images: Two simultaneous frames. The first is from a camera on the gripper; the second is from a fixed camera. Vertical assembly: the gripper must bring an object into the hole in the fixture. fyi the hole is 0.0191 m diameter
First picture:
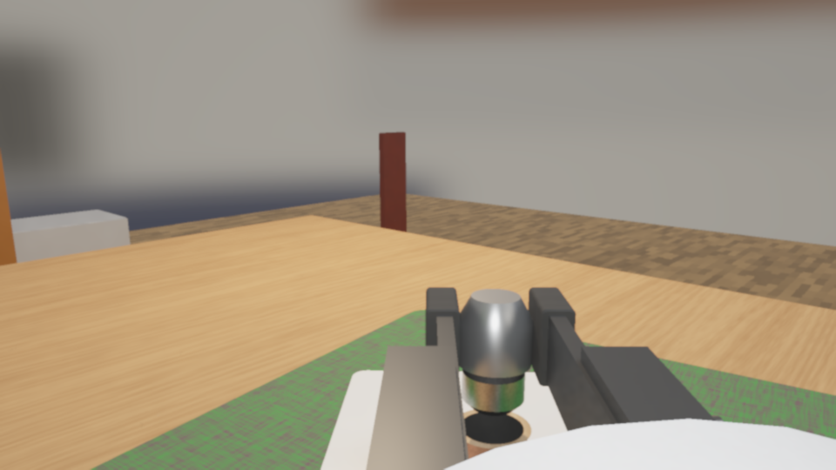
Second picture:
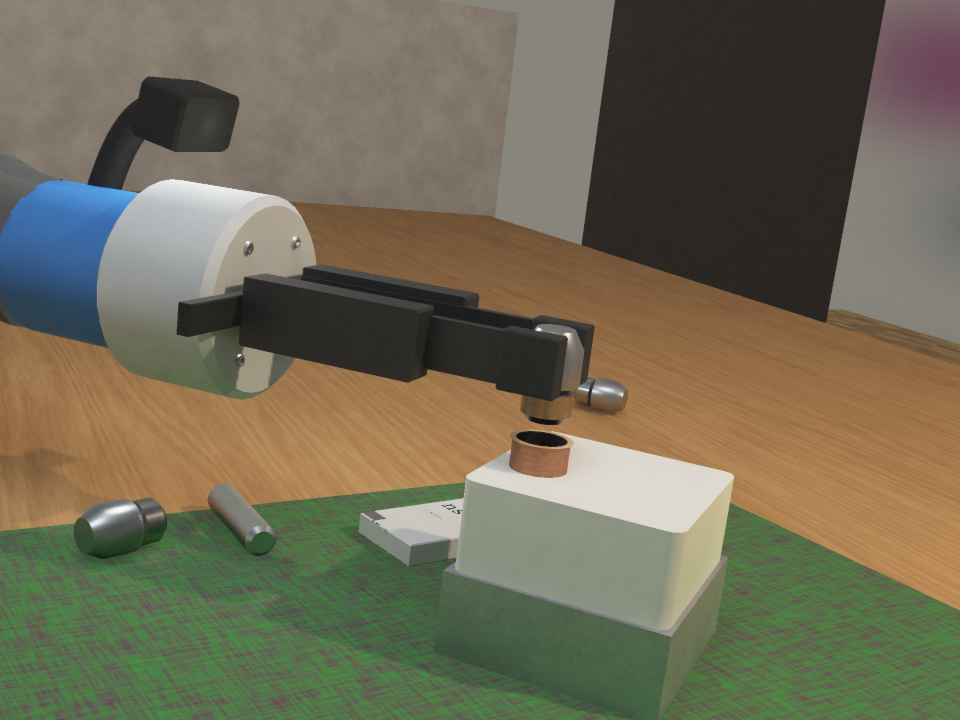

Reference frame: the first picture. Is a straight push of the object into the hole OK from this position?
Yes. It's lined up and straight, so push it straight in.
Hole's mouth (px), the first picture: (492, 427)
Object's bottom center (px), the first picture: (492, 405)
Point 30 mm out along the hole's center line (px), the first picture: (494, 333)
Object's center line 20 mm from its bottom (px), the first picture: (494, 342)
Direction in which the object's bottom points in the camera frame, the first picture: [0.00, 0.98, 0.21]
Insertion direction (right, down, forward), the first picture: [0.01, 0.98, 0.21]
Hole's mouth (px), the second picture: (541, 438)
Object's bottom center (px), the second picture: (544, 419)
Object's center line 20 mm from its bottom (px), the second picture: (551, 366)
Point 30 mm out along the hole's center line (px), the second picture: (552, 359)
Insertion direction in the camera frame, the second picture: [-0.12, 0.97, 0.22]
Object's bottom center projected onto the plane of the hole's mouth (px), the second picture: (541, 438)
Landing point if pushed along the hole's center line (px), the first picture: (492, 427)
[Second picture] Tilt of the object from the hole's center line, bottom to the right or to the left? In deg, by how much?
0°
